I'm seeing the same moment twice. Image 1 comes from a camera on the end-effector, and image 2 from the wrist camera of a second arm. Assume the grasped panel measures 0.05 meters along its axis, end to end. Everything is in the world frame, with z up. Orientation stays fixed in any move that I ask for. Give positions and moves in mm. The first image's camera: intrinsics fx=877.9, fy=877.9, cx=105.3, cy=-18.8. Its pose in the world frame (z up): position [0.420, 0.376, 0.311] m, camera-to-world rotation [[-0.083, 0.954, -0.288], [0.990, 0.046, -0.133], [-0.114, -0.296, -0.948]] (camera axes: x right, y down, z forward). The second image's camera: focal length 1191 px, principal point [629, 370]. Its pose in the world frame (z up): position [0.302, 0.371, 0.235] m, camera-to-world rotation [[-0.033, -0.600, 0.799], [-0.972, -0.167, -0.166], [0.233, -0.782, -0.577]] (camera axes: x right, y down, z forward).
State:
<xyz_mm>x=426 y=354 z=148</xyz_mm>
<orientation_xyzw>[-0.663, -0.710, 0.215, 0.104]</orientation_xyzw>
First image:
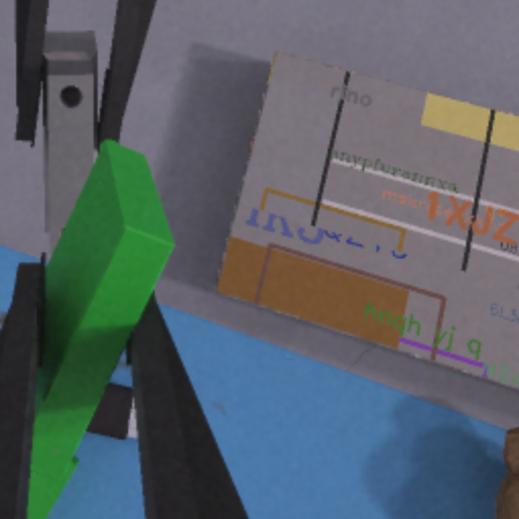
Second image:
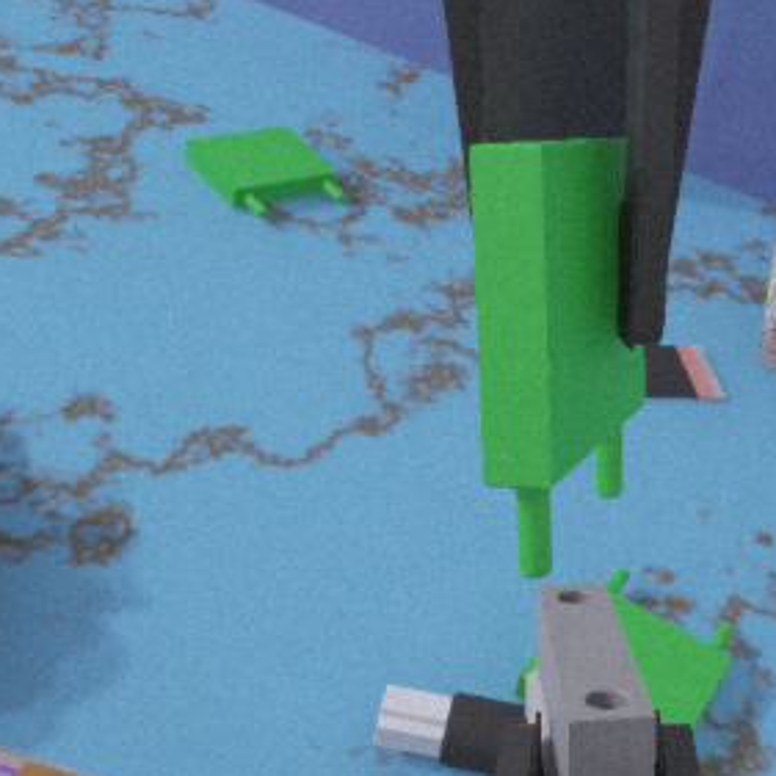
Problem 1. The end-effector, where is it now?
x=426 y=354 z=148
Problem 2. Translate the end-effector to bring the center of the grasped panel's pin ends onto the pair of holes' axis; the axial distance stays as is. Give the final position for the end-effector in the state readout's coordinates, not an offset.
x=421 y=353 z=151
